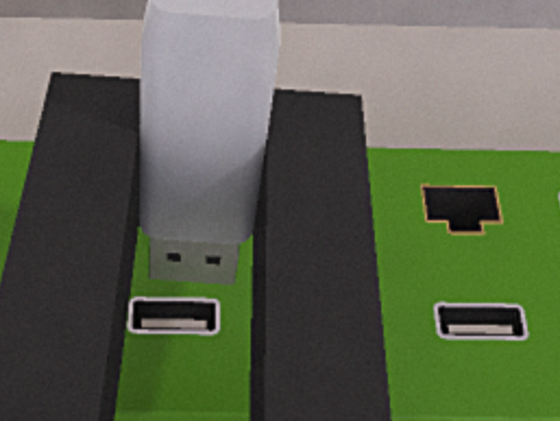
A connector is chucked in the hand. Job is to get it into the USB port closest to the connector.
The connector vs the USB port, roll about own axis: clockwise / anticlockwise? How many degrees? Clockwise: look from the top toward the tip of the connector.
clockwise, 3 degrees
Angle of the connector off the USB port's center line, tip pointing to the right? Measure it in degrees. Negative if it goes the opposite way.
-2
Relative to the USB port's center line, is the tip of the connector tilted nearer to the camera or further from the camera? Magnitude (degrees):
nearer, 2 degrees
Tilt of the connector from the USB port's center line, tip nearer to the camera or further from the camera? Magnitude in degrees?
nearer, 2 degrees
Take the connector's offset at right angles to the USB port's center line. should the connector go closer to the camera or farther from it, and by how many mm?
farther from the camera, 2.0 mm
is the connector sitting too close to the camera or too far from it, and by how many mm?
too close to the camera, 2.0 mm
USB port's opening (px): (174, 315)
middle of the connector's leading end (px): (192, 269)
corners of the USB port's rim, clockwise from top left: (133, 300), (215, 301), (215, 331), (131, 329)
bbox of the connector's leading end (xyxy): [147, 252, 236, 286]
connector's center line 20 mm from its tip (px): (199, 176)
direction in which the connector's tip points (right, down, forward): [-0.06, 0.65, 0.76]
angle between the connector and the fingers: 83 degrees
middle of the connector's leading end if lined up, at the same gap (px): (174, 257)
